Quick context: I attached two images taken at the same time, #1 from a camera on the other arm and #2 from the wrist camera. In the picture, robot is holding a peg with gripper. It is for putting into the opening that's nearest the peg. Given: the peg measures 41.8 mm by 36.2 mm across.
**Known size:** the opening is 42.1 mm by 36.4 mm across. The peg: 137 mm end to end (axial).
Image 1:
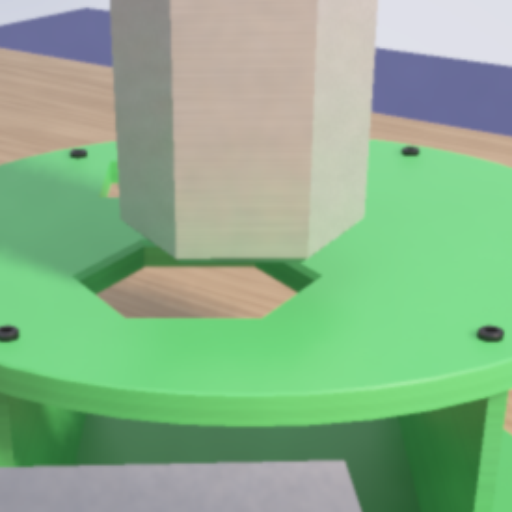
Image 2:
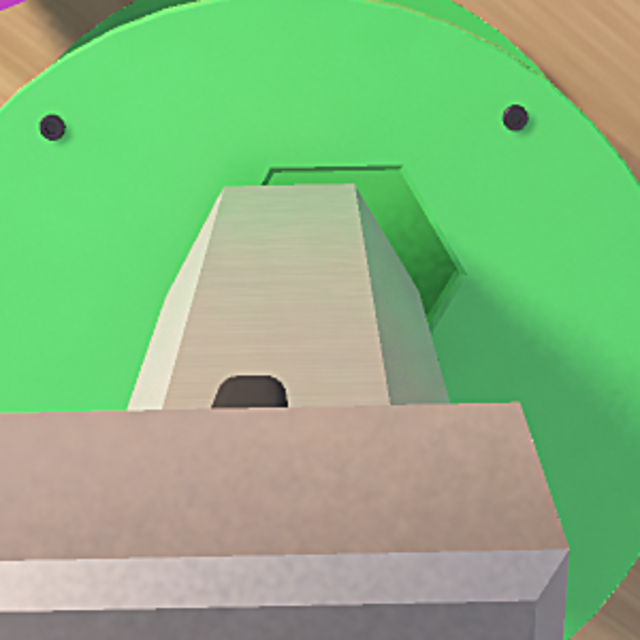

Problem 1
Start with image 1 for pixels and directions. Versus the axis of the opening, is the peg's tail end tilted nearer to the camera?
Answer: Yes

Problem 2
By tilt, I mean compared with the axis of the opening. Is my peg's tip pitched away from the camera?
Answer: Yes.

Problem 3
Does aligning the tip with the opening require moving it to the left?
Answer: Yes

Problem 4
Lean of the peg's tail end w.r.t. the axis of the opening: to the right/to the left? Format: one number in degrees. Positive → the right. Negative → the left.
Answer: 0

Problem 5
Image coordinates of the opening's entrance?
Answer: [196, 275]

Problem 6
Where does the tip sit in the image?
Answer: [241, 224]

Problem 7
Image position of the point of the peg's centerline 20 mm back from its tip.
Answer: [242, 106]

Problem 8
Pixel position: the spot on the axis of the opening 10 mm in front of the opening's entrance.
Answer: [196, 220]

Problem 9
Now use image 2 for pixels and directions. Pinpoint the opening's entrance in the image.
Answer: [338, 277]

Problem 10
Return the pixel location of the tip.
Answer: [292, 292]

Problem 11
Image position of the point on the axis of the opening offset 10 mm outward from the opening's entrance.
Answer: [339, 295]

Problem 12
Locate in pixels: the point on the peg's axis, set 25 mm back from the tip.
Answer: [290, 337]

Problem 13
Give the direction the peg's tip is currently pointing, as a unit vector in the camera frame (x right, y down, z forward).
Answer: [-0.01, -0.38, 0.93]

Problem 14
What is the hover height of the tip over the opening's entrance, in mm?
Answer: 9.4

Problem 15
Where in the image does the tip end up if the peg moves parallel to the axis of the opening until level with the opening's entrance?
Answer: [293, 276]

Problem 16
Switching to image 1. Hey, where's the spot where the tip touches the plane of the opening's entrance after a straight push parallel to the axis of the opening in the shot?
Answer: [241, 276]

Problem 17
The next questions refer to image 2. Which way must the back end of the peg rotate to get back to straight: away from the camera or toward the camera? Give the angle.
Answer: Away from the camera, 2°

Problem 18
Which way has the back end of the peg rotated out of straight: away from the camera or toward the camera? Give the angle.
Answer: Toward the camera, 2°

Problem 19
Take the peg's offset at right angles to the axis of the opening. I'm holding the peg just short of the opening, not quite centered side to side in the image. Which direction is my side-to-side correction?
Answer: Rightward.

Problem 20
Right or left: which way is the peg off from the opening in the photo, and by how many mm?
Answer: Left, 7.8 mm
